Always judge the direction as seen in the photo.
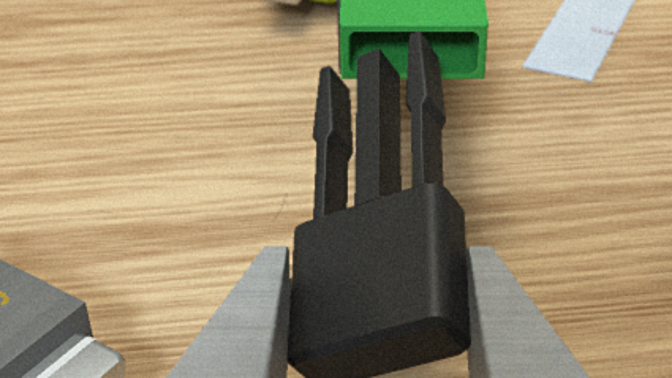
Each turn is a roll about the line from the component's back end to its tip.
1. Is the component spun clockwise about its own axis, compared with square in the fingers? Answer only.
no
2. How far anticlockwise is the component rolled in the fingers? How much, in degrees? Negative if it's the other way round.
+28.2
